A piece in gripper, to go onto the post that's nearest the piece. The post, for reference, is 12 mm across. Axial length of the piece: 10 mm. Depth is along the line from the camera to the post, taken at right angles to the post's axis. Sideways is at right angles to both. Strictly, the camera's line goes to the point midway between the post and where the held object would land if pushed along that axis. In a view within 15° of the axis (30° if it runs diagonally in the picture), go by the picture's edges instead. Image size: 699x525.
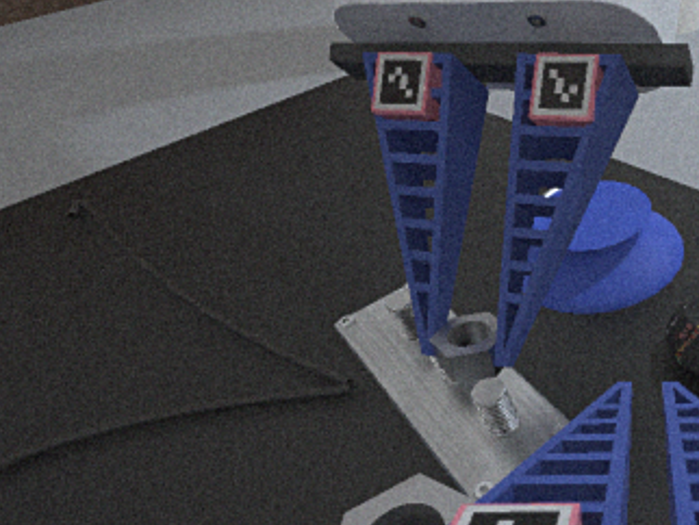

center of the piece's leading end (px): (477, 360)
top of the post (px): (487, 390)
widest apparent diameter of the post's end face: 36 px
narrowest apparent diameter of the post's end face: 25 px
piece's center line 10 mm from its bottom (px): (468, 334)
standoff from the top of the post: 19 mm
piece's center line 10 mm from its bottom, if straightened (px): (466, 337)
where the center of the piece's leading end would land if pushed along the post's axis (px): (497, 399)
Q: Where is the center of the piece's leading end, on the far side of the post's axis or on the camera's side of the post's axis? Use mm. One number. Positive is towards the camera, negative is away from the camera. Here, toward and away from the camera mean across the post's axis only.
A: 5
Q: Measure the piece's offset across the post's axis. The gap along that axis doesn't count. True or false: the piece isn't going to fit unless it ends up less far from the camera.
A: False
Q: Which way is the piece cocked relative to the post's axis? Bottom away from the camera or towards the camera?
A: towards
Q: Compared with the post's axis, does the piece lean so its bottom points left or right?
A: left
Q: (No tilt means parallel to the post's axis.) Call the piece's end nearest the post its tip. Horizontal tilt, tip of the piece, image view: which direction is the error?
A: Left
